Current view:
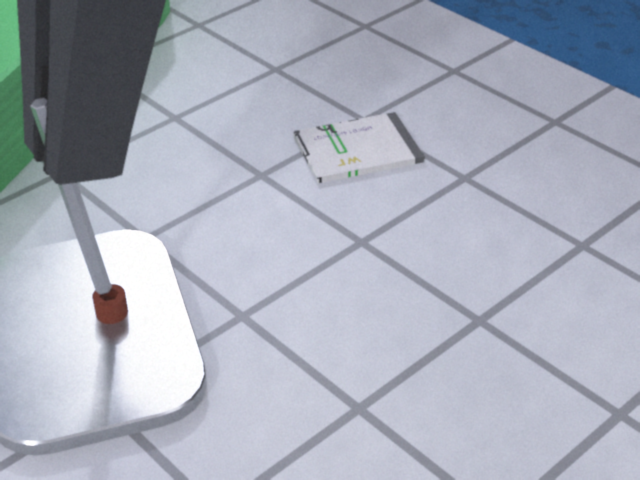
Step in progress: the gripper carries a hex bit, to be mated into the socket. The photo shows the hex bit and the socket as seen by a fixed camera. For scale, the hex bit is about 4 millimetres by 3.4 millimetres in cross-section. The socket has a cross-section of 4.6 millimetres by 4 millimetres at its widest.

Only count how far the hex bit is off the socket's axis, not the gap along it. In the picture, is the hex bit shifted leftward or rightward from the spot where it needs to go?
It's shifted leftward.

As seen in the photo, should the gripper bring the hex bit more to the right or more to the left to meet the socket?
It should bring it more to the right.

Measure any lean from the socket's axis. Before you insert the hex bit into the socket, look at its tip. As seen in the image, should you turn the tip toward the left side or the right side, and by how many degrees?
The left side, 6 degrees

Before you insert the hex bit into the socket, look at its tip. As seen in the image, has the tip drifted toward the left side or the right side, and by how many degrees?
The right side, 6 degrees

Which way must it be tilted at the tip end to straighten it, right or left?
left
